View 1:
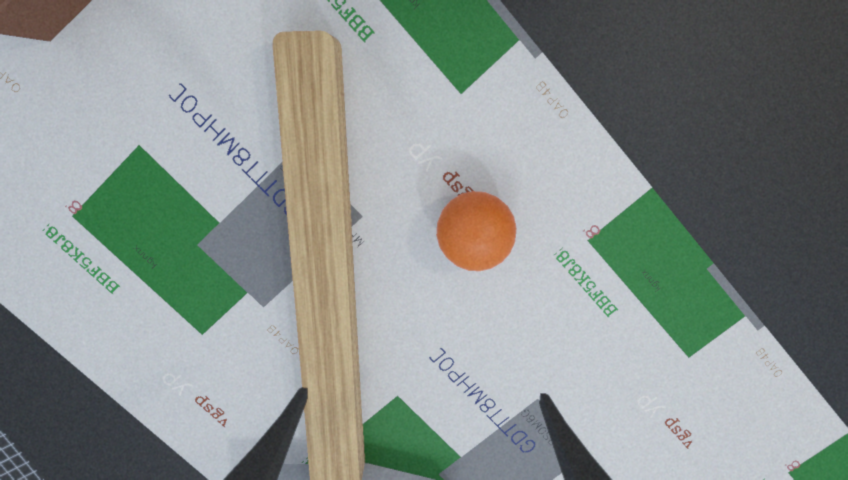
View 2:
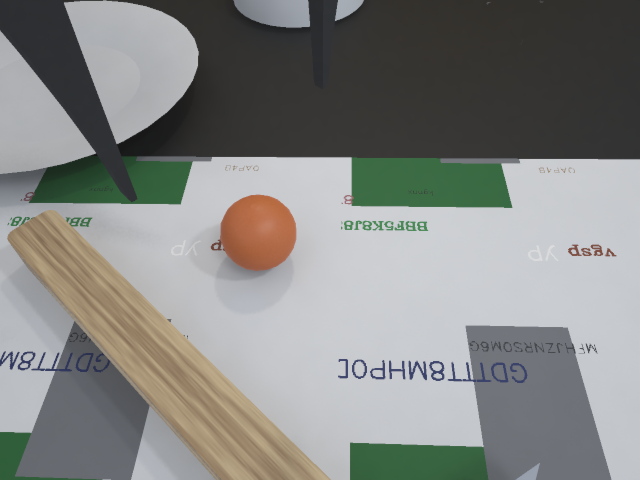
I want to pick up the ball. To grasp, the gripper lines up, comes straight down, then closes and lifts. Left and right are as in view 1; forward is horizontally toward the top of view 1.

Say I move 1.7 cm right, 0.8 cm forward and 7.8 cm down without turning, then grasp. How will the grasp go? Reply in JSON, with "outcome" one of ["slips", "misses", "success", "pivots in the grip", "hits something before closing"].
{"outcome": "misses"}
